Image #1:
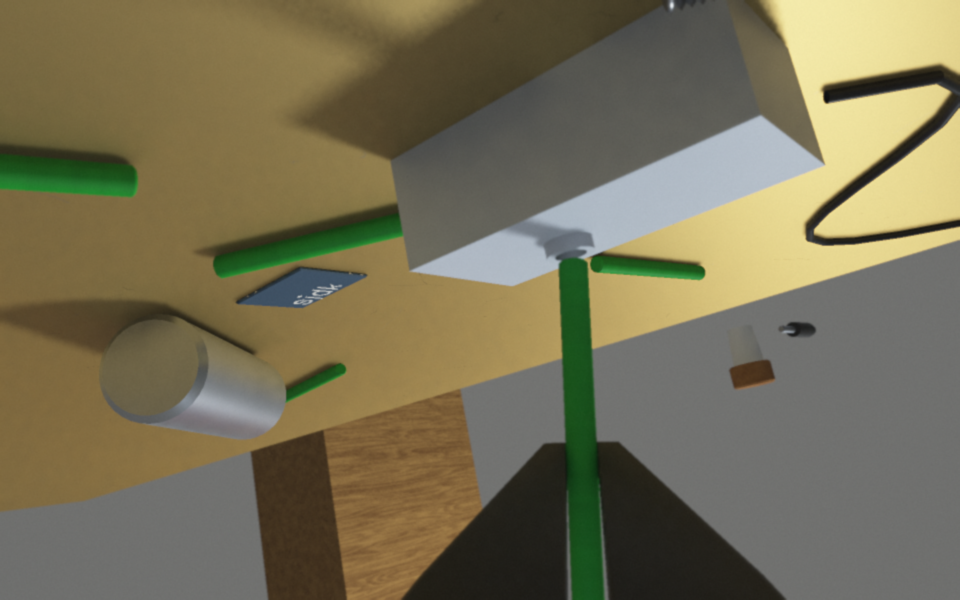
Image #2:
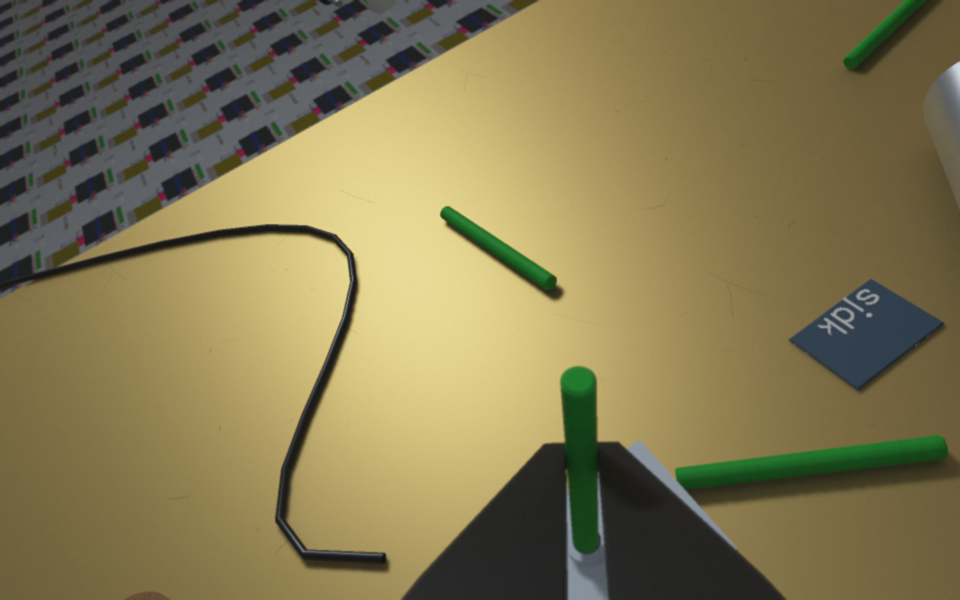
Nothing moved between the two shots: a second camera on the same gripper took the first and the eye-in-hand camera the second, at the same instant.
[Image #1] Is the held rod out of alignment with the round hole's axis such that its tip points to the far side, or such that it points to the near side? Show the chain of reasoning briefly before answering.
If it were straight, the held rod would be seen about 75° from end-on
It's seen about 72° from end-on
Its back end leans 75 - 72 = 3° to the near side, so its tip points to the far side
Final answer: far side
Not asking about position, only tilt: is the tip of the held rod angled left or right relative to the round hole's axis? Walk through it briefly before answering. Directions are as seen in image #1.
Tip at (572, 261)
50 mm back along its center line: (585, 546)
If it were straight, that would be at (636, 540)
The difference has a component of 50.3 px left
At about 5.98 px/mm, that's 50.3 / 5.98 = 8.4 mm
Its back end leans asin(8.4 / 50) = 10° that way, so its tip points right
Final answer: right
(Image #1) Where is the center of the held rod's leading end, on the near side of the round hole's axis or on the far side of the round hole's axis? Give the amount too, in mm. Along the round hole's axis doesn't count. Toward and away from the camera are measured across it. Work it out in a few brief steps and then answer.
Image #1: tip at (572, 261), round hole at (571, 255)
Image #2: tip at (585, 541), round hole at (586, 540)
Let g be the gap along the axis, d the offset away from image #1's camera, and s the offset to the right in image #1
s ≈ 0.1 mm
In image #1 it looks 1.2 mm out along the axis: 0.96 g + 0.27 d = 1.2
In image #2 it looks -0.1 mm out along the axis: 0.45 g + 0.85 d + 0.27 s = -0.1
Solving: g = 1.5 mm, d = -1.0 mm
Final answer: near side, 1.0 mm
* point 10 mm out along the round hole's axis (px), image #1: (582, 306)
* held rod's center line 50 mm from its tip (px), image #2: (579, 414)
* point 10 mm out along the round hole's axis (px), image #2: (577, 518)
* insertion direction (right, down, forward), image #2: [0.28, 0.65, 0.71]
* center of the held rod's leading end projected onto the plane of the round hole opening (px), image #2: (586, 544)
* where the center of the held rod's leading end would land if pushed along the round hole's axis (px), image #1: (571, 253)
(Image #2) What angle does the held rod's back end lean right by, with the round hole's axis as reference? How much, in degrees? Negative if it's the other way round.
8
